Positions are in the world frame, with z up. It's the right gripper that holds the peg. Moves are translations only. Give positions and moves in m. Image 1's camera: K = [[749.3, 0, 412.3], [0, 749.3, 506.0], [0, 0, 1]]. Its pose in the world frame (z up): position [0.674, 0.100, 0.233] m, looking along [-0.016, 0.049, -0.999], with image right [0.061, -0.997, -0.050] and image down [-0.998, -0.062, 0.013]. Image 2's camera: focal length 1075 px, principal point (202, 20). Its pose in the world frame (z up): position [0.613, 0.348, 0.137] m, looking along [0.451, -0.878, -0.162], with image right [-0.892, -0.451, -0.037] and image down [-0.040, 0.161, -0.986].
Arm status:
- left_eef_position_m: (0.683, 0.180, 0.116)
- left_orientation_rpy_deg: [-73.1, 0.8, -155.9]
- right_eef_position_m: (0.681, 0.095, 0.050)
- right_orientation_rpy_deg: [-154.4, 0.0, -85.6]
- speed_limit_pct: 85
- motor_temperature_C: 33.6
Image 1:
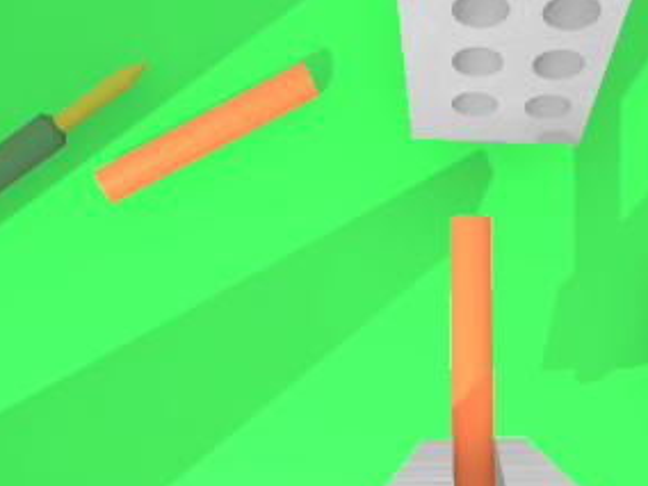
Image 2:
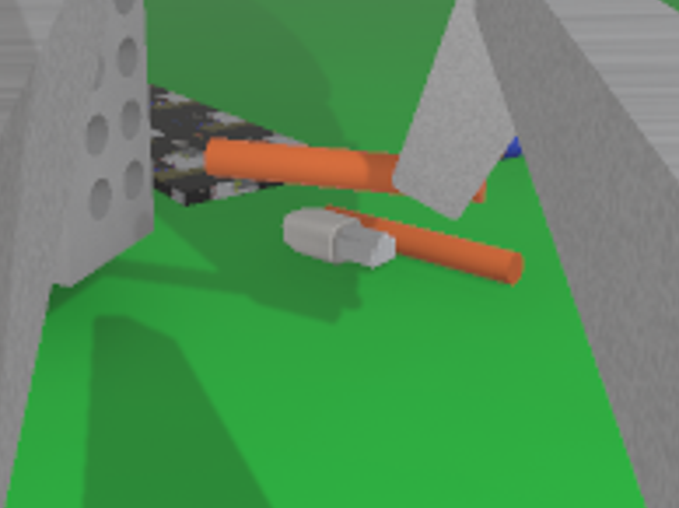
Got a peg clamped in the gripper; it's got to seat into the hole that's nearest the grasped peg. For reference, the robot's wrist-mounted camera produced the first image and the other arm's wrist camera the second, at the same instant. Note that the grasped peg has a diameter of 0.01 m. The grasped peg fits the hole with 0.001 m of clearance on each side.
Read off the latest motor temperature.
33.6 C
